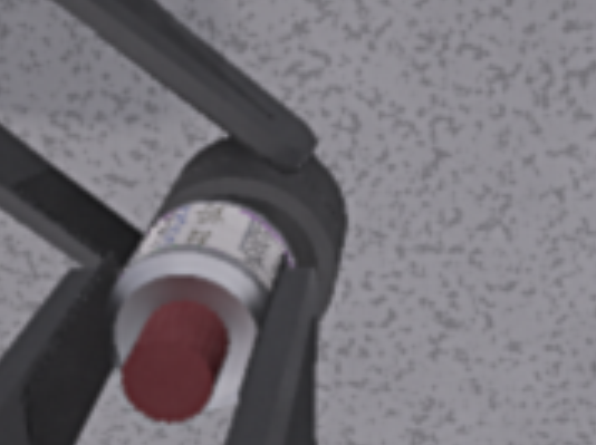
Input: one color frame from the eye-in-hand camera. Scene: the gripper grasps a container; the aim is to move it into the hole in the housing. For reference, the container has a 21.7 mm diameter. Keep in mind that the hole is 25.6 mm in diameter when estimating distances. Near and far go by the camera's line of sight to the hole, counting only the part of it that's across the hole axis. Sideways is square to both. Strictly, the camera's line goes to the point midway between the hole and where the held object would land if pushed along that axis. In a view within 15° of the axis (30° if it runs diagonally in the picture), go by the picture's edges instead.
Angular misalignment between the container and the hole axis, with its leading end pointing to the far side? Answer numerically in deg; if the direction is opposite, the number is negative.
2
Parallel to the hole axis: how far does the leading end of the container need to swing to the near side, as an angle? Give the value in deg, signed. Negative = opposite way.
2
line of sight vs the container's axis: 24°
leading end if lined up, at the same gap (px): [213, 336]
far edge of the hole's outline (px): [213, 335]
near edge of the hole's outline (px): [266, 201]
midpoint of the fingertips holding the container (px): [202, 299]
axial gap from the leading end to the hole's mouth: 24.1 mm
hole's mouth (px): [239, 270]
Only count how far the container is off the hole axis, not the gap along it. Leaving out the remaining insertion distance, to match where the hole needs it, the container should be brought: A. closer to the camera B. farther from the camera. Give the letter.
B
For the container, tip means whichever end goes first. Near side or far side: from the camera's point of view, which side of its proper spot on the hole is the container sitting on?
Near side
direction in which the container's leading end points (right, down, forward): [0.00, -0.41, 0.91]
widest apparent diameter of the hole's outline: 162 px
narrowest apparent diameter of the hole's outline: 143 px
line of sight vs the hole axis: 25°
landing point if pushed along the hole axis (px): [245, 208]
